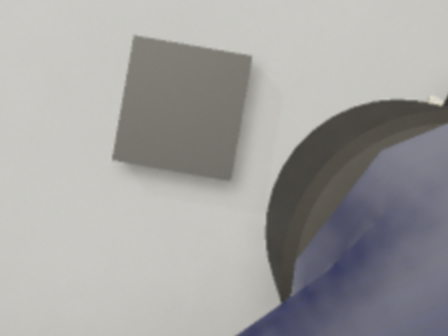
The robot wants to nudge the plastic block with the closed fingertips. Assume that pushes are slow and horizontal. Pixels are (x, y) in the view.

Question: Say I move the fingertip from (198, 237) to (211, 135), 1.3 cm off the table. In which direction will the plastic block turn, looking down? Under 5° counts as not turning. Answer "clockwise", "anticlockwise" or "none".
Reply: anticlockwise
